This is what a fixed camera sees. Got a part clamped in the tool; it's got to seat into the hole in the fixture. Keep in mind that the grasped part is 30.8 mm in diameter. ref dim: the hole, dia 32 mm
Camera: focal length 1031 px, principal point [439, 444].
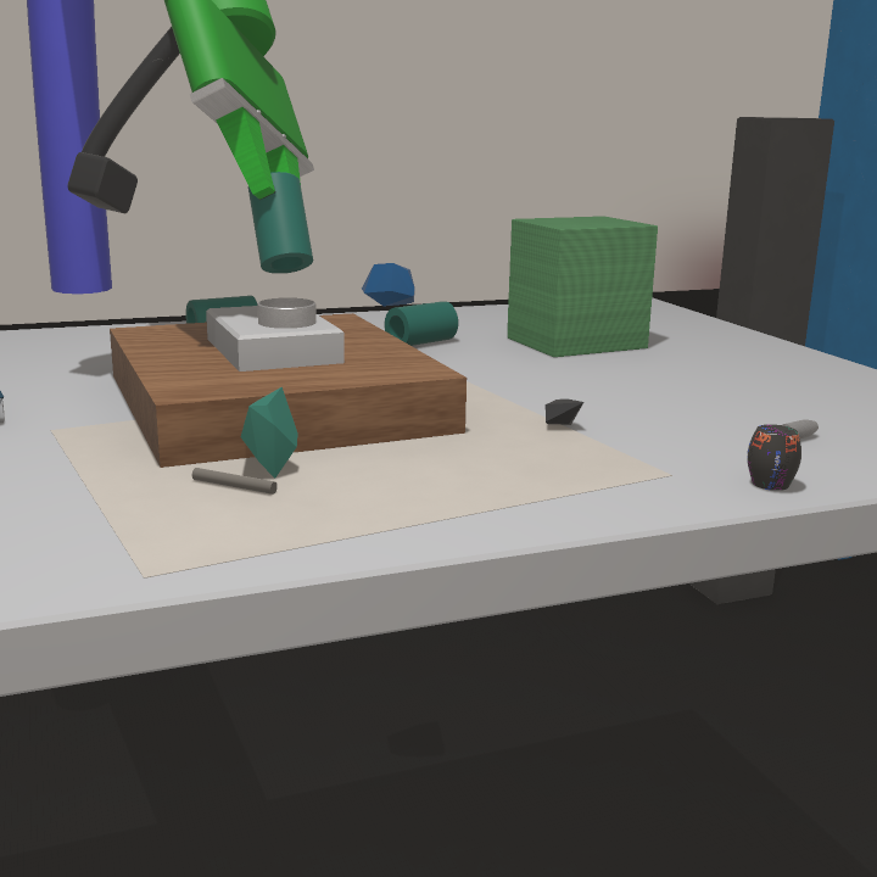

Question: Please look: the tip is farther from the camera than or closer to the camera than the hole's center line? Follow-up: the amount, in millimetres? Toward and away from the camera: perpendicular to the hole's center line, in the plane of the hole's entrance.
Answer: Can't tell exactly from this view: somewhere between 19.0 mm closer and 2.0 mm closer. A closer look or another angle would help.
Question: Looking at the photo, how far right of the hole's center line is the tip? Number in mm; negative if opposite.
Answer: 0.9
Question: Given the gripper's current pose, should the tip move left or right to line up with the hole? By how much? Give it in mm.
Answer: 0.9 mm left
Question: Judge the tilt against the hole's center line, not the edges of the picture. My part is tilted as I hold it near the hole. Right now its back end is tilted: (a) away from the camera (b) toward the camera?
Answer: a
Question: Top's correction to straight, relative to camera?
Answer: 30° toward the camera.
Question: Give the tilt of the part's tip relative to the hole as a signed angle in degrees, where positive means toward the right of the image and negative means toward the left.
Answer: +7°
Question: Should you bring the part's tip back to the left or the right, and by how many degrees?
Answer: The left, 7°
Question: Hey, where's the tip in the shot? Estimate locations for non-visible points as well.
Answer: [287, 263]
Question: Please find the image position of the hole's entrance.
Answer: [286, 302]
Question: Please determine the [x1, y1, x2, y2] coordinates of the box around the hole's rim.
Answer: [259, 298, 313, 307]
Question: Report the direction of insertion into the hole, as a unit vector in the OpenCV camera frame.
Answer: [-0.02, 0.95, 0.31]
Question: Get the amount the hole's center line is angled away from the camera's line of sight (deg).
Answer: 80
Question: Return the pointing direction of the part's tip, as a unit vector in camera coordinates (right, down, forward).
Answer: [0.18, 0.97, -0.18]
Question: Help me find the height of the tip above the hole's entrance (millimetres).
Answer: 24.0
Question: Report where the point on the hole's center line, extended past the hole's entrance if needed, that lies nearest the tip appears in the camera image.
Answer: [285, 262]
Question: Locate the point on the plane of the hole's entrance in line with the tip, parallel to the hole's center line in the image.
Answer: [288, 304]
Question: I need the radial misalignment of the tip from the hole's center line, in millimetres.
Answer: 4.5
